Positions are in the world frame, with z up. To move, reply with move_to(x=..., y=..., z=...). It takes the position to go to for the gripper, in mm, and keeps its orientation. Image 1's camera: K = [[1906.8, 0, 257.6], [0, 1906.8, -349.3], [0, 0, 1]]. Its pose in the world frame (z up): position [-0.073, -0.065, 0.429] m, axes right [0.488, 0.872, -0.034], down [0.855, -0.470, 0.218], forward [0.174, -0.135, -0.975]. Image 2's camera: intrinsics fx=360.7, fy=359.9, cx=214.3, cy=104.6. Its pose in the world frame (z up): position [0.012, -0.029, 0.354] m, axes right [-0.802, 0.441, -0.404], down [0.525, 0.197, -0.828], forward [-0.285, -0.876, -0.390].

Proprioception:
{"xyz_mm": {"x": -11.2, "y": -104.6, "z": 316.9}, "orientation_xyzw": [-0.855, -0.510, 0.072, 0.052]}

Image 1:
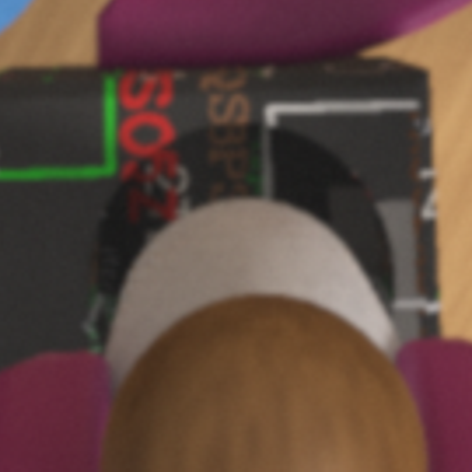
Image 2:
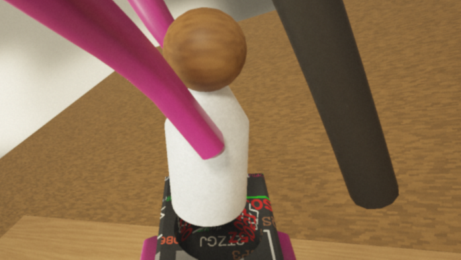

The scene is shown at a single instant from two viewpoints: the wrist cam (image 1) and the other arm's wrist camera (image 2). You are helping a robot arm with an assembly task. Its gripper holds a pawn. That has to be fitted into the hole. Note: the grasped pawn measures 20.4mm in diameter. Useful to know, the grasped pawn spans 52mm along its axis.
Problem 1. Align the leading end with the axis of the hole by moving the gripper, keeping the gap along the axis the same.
move_to(x=-13.3, y=-103.6, z=315.9)

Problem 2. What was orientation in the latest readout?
[-0.855, -0.510, 0.072, 0.052]

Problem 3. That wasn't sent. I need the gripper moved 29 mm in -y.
move_to(x=-11.2, y=-133.6, z=316.9)
